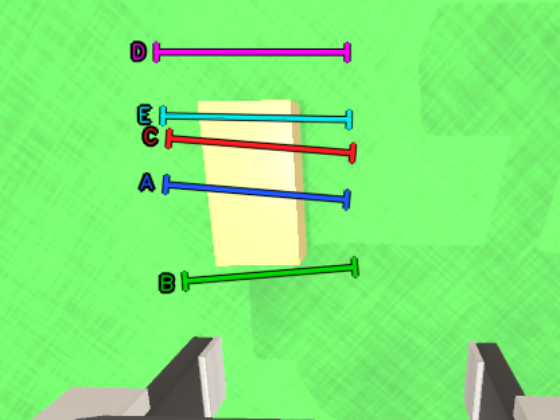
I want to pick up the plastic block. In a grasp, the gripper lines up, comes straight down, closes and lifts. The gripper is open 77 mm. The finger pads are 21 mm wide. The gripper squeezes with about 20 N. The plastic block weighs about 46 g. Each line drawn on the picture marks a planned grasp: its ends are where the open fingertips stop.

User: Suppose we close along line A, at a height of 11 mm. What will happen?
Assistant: It's held firmly, and lifts cleanly.
